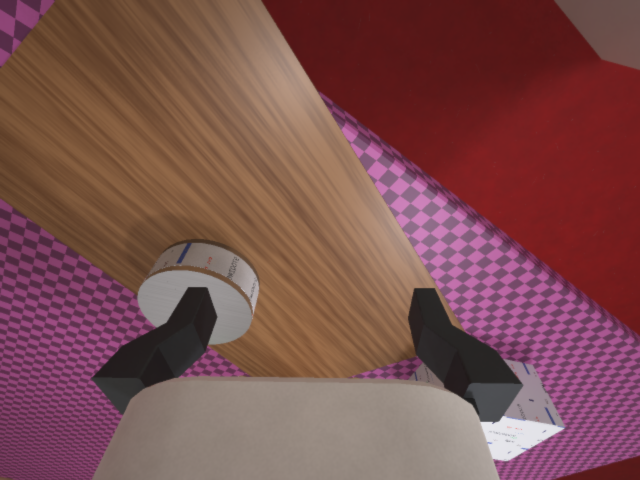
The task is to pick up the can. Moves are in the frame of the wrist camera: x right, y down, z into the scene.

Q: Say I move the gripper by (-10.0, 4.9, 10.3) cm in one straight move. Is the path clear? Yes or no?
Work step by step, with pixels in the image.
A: Path of the gripper's tip: (310, 303) to (186, 341)
Height above the table: 9.4 cm to 4.6 cm
Nothing is in the way.
Answer: Yes
